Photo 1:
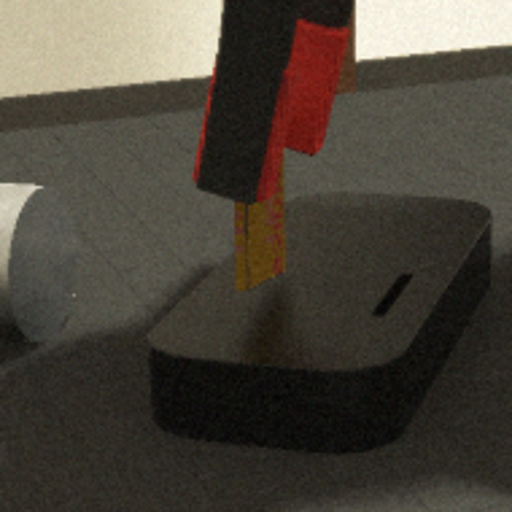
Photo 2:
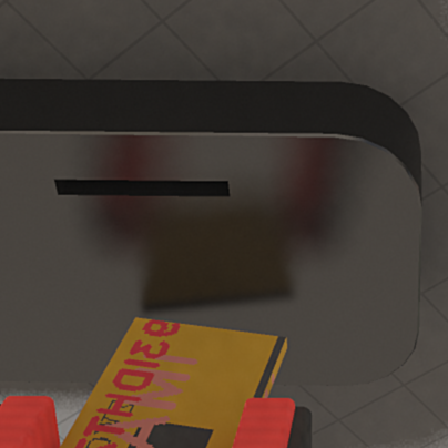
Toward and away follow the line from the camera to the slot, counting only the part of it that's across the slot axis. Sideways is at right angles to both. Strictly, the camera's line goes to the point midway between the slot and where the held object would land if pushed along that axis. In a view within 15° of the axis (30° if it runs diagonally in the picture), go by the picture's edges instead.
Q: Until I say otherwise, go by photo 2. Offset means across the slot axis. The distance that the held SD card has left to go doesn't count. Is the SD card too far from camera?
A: Yes

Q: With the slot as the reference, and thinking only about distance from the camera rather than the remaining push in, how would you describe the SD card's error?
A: Further from the camera than the target

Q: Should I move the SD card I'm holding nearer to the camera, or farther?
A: I should move it nearer.

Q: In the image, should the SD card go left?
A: Yes

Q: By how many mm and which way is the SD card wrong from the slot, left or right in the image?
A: 15.7 mm right

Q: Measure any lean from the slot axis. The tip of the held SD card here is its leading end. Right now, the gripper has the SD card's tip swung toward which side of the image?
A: Right

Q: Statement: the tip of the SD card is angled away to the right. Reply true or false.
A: true

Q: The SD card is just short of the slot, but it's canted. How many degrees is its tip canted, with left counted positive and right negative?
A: -9°

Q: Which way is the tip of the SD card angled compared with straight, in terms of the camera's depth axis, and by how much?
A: Toward the camera, 6°

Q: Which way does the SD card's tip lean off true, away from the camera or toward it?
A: Toward

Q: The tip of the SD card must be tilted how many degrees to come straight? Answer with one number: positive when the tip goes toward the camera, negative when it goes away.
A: -6°
